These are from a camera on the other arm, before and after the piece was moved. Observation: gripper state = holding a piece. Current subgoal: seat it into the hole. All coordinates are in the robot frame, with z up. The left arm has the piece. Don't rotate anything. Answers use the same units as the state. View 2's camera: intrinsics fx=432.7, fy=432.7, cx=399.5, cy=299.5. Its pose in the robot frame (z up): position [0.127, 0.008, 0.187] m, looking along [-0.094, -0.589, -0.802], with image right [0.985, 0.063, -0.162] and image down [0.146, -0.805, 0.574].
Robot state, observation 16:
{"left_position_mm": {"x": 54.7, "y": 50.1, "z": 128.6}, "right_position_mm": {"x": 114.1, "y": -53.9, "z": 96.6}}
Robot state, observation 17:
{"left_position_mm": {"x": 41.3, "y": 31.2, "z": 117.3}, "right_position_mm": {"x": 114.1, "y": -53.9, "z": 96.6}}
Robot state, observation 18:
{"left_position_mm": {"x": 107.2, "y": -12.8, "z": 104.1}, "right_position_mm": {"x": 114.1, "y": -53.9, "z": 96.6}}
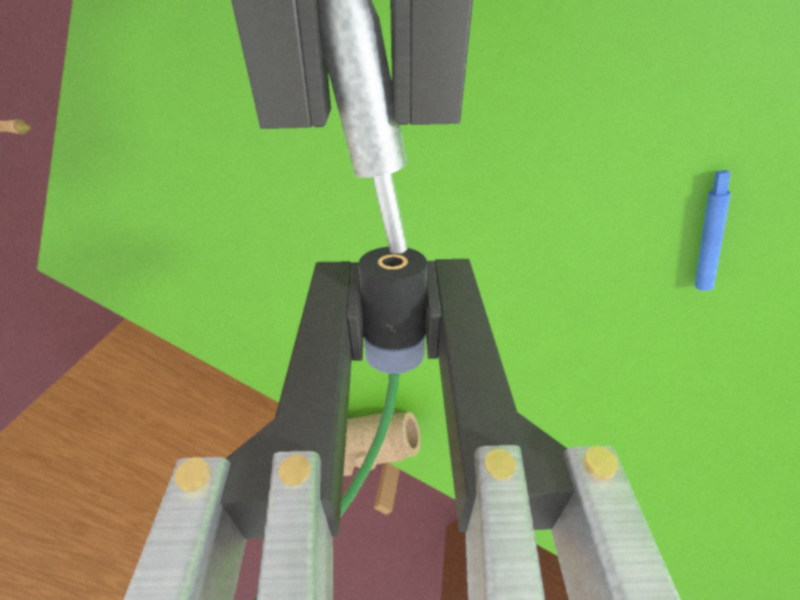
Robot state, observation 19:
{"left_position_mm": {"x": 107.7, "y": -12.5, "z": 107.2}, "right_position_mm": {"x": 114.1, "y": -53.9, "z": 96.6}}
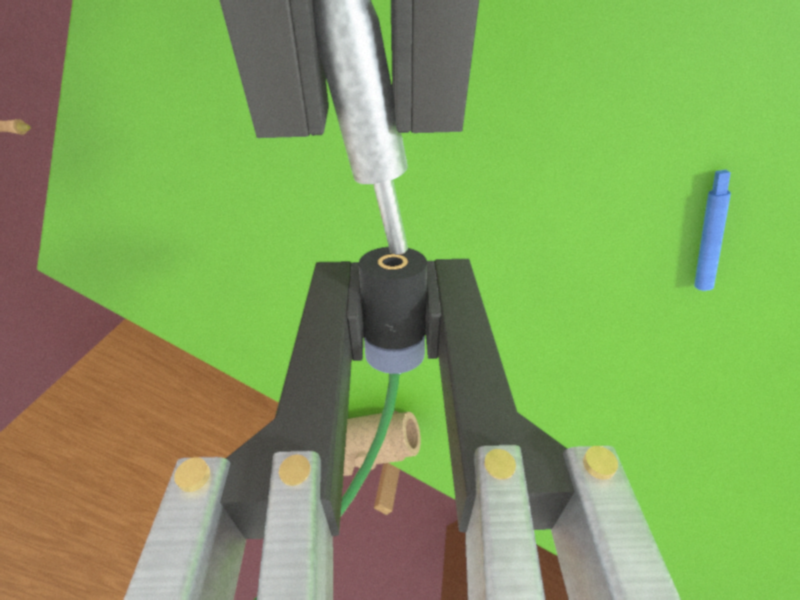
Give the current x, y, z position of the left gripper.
{"x": 107.7, "y": -12.5, "z": 107.2}

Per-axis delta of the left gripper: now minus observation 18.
{"x": 0.5, "y": 0.3, "z": 3.1}
